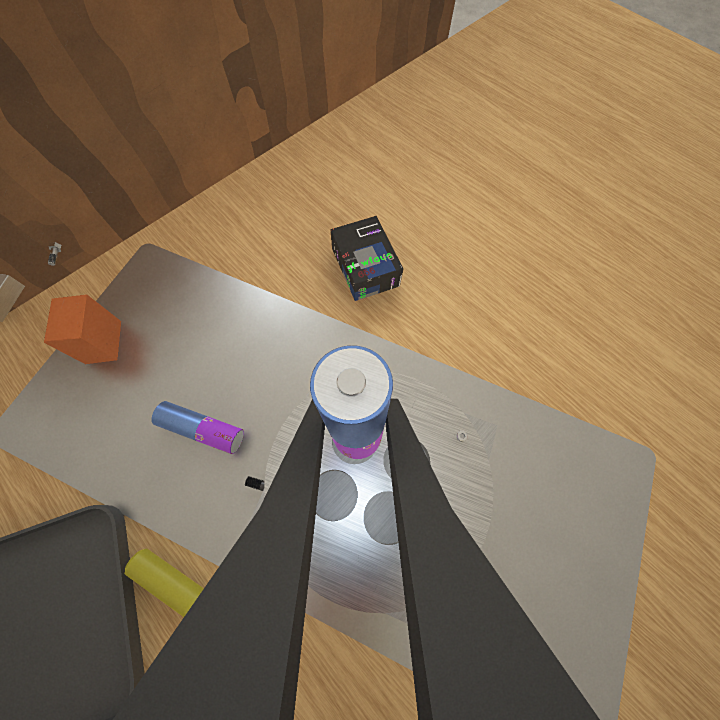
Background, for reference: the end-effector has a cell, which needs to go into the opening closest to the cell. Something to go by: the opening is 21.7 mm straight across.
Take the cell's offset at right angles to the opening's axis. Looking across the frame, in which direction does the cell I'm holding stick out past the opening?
To the right.
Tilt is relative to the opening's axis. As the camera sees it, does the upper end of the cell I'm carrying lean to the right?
No
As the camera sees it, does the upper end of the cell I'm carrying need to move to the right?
Yes
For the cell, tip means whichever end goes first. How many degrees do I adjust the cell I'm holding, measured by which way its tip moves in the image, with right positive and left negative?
-2°
